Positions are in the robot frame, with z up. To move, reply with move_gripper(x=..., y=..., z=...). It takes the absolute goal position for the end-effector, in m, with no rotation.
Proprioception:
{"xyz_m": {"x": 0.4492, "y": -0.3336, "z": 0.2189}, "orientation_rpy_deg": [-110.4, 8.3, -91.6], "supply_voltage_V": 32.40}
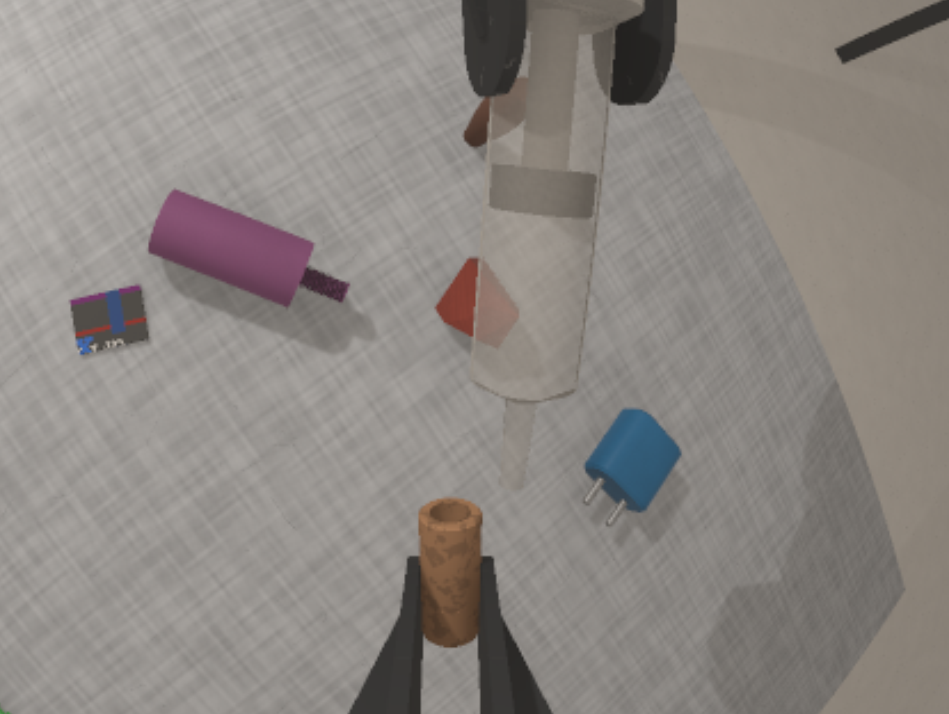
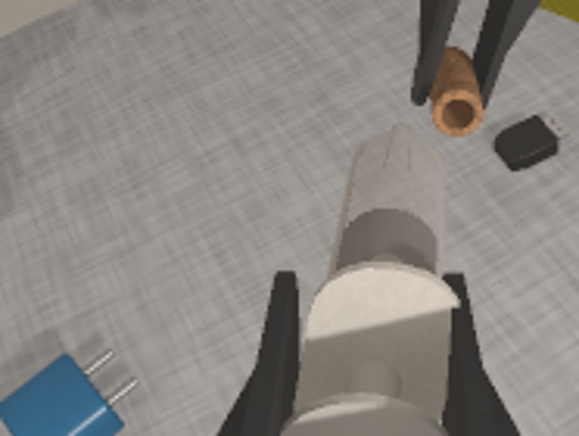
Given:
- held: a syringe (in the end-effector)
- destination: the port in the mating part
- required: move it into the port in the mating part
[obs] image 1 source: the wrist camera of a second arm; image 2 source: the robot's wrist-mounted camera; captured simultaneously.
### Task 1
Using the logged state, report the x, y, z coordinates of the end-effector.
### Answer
{"x": 0.4492, "y": -0.3336, "z": 0.2189}
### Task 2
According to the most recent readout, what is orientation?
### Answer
[-110.4, 8.3, -91.6]
